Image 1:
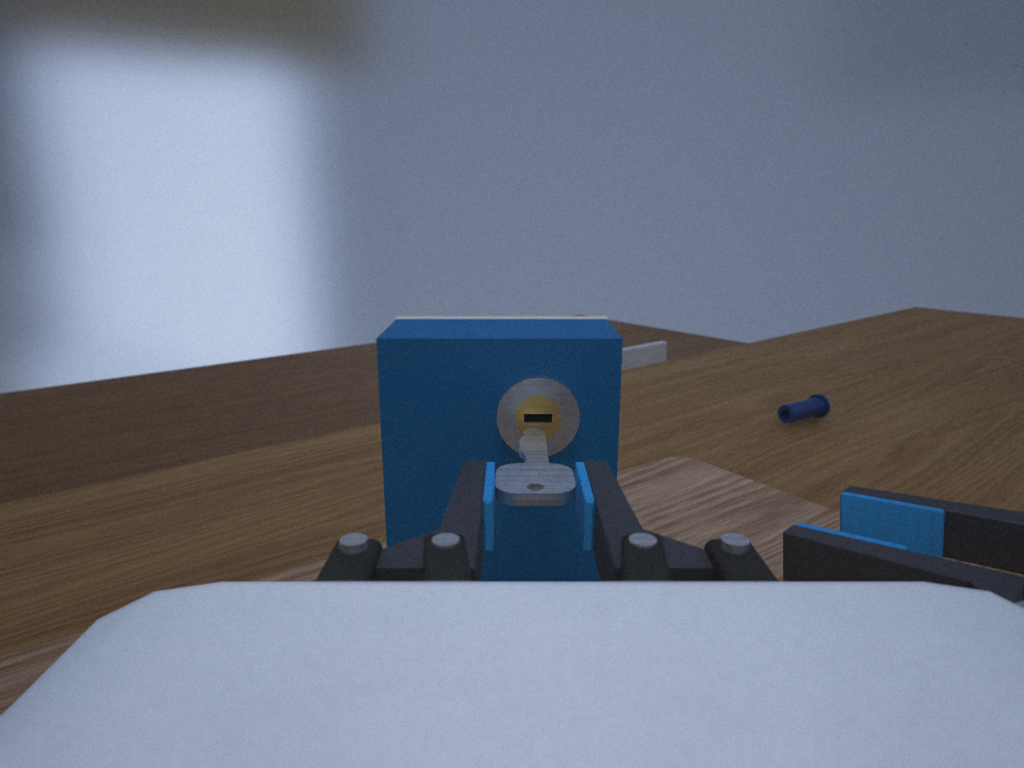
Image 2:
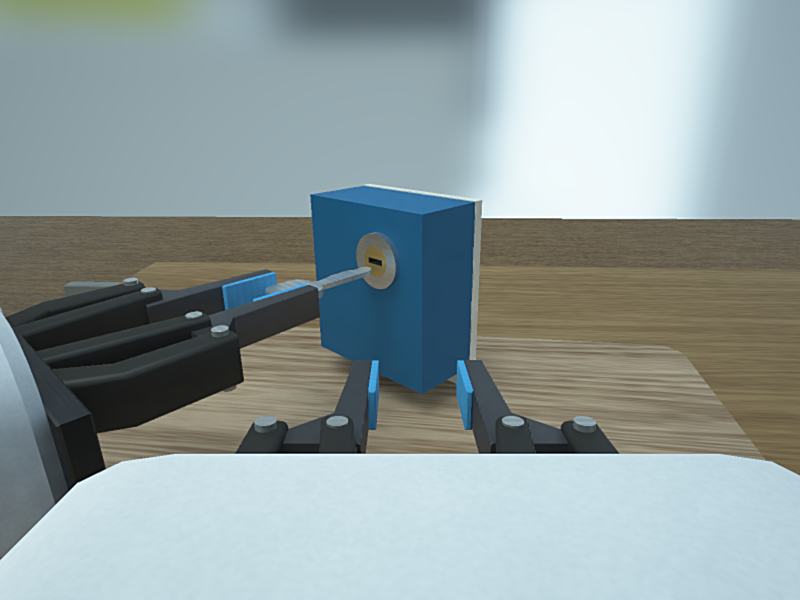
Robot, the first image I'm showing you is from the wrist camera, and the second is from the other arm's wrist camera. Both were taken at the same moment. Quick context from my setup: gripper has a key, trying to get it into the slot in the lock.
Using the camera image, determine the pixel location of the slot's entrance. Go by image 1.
(538, 418)
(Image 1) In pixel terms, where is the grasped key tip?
(531, 431)
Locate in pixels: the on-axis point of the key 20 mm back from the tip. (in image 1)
(533, 456)
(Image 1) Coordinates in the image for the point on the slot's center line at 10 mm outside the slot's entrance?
(539, 429)
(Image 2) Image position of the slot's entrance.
(375, 261)
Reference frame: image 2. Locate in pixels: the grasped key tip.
(369, 269)
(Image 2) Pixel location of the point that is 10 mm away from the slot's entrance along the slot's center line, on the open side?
(357, 266)
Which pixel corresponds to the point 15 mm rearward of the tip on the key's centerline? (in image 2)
(341, 277)
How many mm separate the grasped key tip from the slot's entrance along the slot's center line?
1.6 mm
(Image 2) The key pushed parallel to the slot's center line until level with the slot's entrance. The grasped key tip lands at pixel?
(372, 268)
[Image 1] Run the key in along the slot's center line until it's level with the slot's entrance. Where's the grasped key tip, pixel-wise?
(531, 429)
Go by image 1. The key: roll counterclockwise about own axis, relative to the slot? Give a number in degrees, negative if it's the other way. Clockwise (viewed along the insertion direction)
0.0
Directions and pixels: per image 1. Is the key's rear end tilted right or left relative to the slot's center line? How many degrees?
0.3° left
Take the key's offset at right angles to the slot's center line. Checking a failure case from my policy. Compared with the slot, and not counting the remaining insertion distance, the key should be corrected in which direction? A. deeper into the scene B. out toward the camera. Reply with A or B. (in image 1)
B
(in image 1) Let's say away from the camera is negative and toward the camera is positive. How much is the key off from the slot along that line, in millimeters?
-3.2 mm
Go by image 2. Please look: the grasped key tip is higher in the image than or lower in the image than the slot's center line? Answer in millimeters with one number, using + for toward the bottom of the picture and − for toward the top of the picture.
2.4
